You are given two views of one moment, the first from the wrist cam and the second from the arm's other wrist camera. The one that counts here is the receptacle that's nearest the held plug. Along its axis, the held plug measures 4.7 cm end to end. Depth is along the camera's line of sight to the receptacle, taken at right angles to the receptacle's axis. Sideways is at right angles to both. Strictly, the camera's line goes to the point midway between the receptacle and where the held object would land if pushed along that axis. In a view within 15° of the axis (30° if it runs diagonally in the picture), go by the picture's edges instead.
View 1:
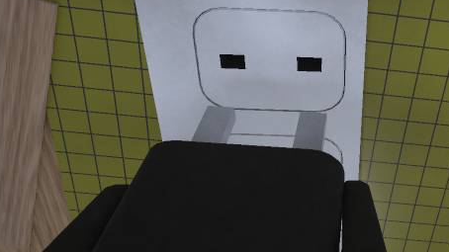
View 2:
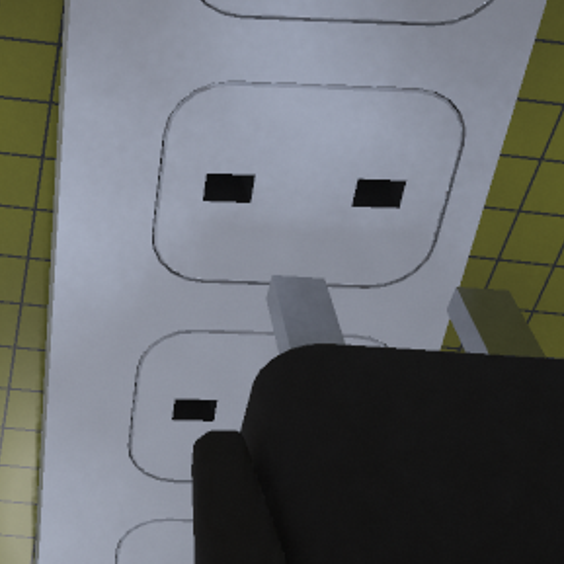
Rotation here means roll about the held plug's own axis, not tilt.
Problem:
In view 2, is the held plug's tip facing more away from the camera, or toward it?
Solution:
away
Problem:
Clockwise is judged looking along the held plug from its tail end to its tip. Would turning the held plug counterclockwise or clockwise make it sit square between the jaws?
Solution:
counterclockwise
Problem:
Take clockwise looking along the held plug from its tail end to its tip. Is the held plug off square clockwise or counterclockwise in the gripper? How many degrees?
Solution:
clockwise, 2 degrees
